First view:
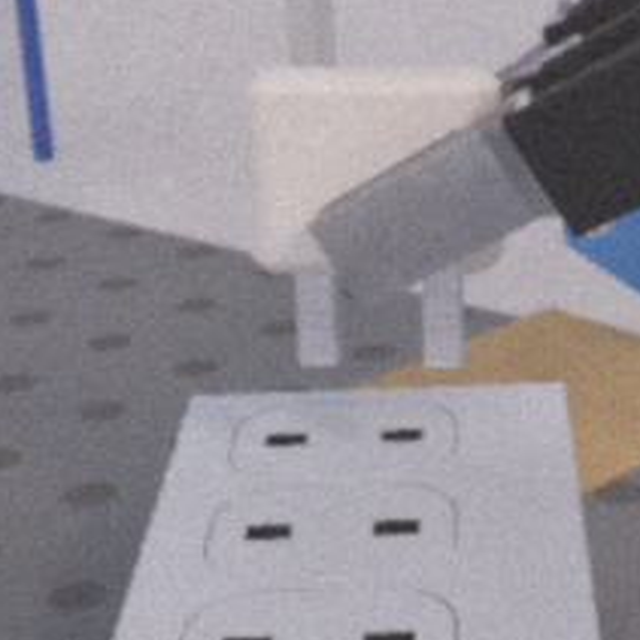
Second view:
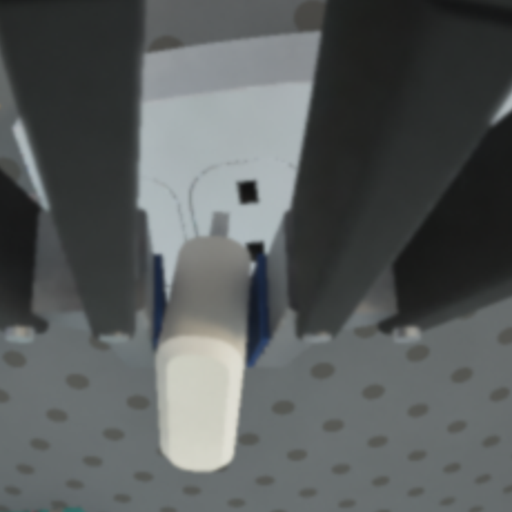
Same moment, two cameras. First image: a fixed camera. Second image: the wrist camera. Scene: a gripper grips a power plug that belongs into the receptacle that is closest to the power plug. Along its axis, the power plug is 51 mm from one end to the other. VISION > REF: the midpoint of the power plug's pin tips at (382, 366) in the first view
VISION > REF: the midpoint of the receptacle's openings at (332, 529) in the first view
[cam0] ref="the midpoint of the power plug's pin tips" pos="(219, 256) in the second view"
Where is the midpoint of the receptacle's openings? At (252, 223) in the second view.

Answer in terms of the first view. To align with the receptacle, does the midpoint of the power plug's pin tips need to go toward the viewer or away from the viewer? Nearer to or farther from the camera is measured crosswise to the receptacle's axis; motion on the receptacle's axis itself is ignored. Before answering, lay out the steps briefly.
The first view: tip at (382, 366), receptacle at (332, 529)
The second view: tip at (219, 256), receptacle at (252, 223)
Let g be the gap along the axis, d the offset away from the first view's camera, and s the offset to the right in the first view
s ≈ 10.4 mm
In the first view it looks 27.3 mm out along the axis: 0.89 g + 0.46 d - 0.01 s = 27.3
In the second view it looks -9.0 mm across the axis (right is positive): -0.99 d - 0.11 s = -9.0
Solving: g = 26.7 mm, d = 7.9 mm
So: toward
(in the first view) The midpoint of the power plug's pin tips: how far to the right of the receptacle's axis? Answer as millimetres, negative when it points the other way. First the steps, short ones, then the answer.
Tip at (382, 366), receptacle at (332, 529)
Gap along the axis ≈ 26.7 mm
Pushed straight in, it lands at (390, 504)
Its miss has a component of 59.6 px to the right
Scale that way ≈ 5.74 px/mm
Offset = 59.6 / 5.74 = 10.4 mm
So: 10.4
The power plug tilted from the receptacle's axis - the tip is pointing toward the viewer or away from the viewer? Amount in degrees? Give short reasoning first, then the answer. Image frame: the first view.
Tip at (382, 366)
50 mm back along its center line: (370, 79)
If it were straight, that would be at (367, 84)
The difference has a component of 6.9 px away from the viewer
At about 1.48 px/mm, that's 6.9 / 1.48 = 4.7 mm
Its tail end leans asin(4.7 / 50) = 5° that way, so its tip points toward the viewer
So: toward, 5°
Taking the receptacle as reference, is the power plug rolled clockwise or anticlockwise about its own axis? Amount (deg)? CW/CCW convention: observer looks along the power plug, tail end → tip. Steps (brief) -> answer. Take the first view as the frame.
Across its tip, its midline runs from (303, 364) to (463, 368)
Matched to the receptacle, that would run from (300, 368) to (464, 363)
So it's rolled about 10° clockwise
So: clockwise, 10°
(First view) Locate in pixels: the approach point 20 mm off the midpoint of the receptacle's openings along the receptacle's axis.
(325, 424)
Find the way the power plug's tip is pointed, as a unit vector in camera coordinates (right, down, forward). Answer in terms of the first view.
[0.03, 0.97, 0.25]
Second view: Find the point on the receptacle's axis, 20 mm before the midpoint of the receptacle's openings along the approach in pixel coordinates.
(255, 265)
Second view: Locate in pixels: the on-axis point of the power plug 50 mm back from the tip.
(197, 415)
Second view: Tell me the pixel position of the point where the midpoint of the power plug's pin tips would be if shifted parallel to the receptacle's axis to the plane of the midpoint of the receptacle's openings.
(218, 199)
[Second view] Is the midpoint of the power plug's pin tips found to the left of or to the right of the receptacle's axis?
left
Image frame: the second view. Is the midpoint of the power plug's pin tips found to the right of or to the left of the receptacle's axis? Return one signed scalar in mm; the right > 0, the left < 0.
-9.4
